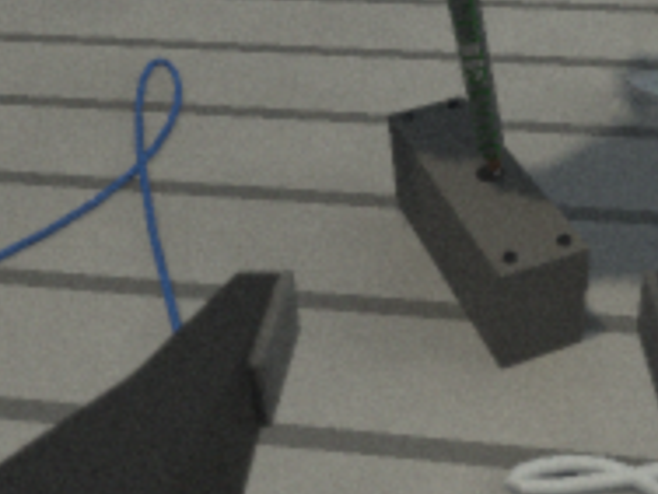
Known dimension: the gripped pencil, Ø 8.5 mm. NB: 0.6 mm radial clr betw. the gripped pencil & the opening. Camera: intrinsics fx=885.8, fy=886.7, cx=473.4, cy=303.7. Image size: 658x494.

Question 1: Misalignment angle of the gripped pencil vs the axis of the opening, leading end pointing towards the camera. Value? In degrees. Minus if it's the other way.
-11

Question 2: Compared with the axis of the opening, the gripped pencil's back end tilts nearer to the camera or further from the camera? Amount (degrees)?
nearer, 11°

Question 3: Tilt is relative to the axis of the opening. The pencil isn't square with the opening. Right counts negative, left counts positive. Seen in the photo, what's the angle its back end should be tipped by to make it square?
-7°
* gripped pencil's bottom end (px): [496, 174]
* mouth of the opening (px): [490, 173]
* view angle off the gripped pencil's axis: 44°
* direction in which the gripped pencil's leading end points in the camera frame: [0.15, 0.57, 0.81]
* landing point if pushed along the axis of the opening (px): [496, 177]
